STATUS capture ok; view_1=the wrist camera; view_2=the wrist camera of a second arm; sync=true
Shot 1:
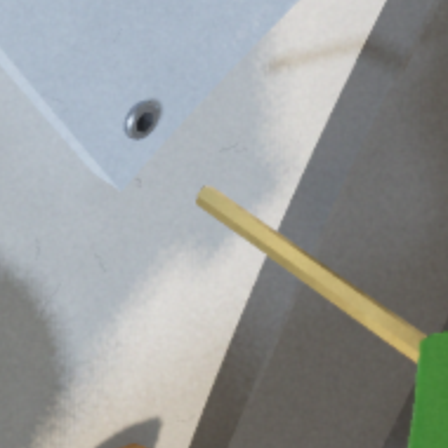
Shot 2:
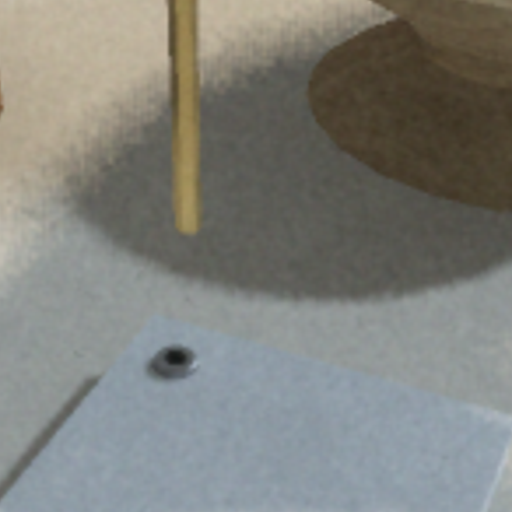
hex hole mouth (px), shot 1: (145, 122)
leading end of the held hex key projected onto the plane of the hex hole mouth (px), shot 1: (124, 144)
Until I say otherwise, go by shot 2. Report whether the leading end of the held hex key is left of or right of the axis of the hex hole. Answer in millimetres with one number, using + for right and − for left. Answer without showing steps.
2
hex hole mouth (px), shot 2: (175, 357)
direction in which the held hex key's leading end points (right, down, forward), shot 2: [-0.04, 0.73, 0.68]
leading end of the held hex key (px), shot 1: (203, 194)
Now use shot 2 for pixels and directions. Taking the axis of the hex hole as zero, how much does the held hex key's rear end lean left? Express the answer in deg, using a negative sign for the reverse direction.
0
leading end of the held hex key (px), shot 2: (188, 228)
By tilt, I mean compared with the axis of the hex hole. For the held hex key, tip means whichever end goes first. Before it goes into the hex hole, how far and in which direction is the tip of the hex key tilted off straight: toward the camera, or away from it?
2° toward the camera
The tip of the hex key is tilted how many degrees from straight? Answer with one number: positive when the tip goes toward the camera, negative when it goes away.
+2°
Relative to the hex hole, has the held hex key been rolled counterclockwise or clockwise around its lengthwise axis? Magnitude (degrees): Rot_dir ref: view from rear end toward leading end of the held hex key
Hard to tell from this view: somewhere between 7 degrees clockwise and 26 degrees counterclockwise. A closer look or another angle would help.
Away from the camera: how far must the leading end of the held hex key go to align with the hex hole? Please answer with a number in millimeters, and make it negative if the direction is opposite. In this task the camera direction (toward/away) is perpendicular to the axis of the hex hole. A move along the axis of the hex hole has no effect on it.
-4
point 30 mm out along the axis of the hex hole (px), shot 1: (276, 202)
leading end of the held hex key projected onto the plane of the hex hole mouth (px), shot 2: (190, 339)
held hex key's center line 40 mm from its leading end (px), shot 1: (409, 340)
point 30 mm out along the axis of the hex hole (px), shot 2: (170, 172)
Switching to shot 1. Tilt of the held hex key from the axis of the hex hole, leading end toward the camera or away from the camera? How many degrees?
toward, 1 degree
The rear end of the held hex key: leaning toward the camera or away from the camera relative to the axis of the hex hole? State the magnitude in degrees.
away, 1 degree
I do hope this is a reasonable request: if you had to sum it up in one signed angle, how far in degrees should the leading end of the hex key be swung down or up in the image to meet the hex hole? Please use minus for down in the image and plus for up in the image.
-2°
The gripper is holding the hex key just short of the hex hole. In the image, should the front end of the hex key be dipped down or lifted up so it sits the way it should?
down
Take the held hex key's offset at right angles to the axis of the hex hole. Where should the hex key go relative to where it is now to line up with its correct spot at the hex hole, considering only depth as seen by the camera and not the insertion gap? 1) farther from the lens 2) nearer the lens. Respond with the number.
1
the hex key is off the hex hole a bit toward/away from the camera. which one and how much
toward, 1 mm
